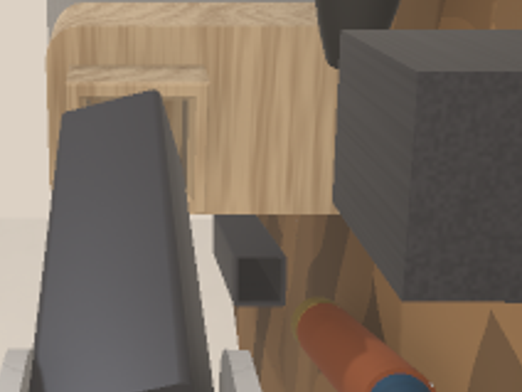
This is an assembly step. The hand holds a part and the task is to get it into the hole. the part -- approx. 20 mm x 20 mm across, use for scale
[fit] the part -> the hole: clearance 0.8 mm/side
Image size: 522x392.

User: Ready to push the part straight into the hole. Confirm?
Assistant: No. Tilt the part's back end 7° closer to the camera, pivoting on its tip. Twist it 16° clockwise, as seen from its back end. Move the part 3 mm right and 7 mm farther from the camera. Then guide it straight in.

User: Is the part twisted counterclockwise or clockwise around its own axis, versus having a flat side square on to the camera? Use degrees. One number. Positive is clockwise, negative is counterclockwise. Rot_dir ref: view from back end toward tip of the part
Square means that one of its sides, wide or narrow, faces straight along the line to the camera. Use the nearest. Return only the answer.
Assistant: -15
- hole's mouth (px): (137, 150)
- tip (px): (122, 144)
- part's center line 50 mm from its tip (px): (126, 318)
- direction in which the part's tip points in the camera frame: [0.00, -0.43, 0.90]
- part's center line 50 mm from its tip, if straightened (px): (120, 284)
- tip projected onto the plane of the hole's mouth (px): (123, 121)
